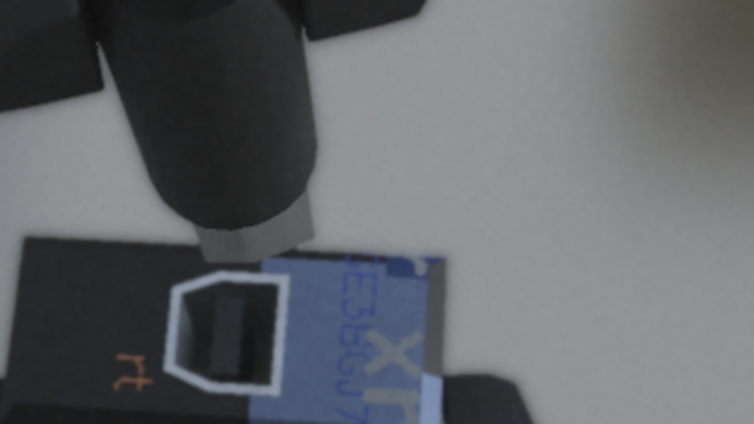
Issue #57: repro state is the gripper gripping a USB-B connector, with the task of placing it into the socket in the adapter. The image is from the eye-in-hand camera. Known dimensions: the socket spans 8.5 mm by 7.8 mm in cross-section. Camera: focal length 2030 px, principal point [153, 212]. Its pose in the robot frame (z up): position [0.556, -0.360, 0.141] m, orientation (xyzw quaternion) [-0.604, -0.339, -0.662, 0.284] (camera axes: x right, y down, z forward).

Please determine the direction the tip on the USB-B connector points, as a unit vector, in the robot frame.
[0.82, 0.54, 0.20]
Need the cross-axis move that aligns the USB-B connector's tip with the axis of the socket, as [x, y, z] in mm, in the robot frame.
[0.6, 0.3, -3.5]
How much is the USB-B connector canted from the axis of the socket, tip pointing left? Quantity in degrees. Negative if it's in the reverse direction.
-1
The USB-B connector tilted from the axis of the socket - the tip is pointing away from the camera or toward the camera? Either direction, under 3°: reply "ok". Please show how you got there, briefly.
If it were straight, the USB-B connector would be seen about 22° from end-on
It's seen about 20° from end-on
Its tail end leans 22 - 20 = 2° toward the camera, so its tip points away from the camera
Final answer: ok
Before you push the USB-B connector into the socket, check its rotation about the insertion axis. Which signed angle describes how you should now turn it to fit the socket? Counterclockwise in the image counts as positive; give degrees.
-25°
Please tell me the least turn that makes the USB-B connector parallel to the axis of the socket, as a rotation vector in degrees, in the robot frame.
[0, 0, -2]
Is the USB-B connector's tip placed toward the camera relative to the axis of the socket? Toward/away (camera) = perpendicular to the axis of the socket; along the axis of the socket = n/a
Yes
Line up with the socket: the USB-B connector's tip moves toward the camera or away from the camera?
Away
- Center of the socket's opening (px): [226, 331]
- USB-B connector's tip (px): [243, 206]
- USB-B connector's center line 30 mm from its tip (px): [195, 15]
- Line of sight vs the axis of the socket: 19°
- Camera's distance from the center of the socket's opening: 16.0 cm
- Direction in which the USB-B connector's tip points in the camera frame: [0.13, 0.33, 0.93]
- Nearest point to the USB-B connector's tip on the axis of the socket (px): [189, 205]
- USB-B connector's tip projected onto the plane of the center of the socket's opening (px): [272, 333]
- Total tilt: 2°
